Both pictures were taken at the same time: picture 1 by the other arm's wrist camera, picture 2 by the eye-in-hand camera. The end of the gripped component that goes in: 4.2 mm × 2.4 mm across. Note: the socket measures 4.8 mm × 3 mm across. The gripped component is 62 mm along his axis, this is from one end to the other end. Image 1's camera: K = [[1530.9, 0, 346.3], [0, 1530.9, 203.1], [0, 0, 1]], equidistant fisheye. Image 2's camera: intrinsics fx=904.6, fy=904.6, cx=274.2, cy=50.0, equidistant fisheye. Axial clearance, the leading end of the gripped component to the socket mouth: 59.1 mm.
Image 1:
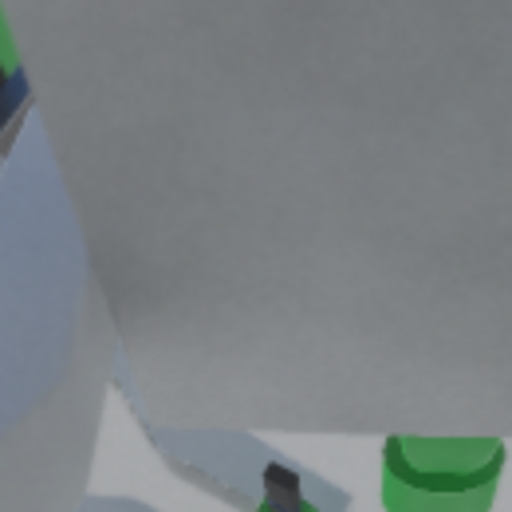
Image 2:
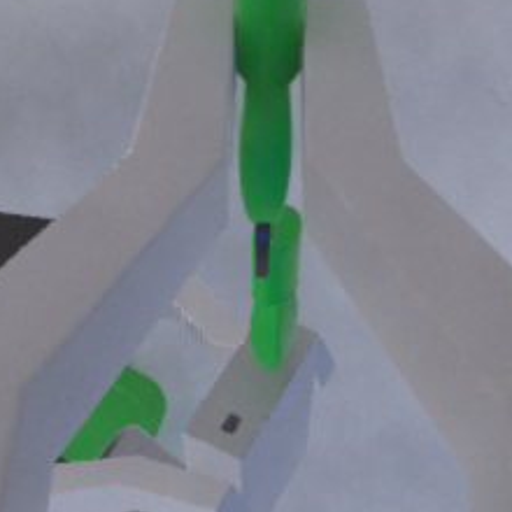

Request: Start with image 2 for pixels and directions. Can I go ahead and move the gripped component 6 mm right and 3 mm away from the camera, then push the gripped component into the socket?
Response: No. That move goes the wrong way. Roll the gripped component 27° clockwise, as seen from its tail end. Shift the gripped component 6 mm left and 3 mm away from the camera. Then push it straight in.
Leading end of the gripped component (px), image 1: [280, 475]
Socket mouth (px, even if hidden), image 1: [241, 340]
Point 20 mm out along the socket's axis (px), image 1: [255, 418]
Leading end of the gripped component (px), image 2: [261, 267]
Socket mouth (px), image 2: [231, 423]
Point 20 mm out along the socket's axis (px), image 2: [229, 376]
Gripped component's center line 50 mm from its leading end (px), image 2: [269, 21]
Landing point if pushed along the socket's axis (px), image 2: [259, 435]
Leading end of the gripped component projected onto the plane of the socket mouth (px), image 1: [248, 272]
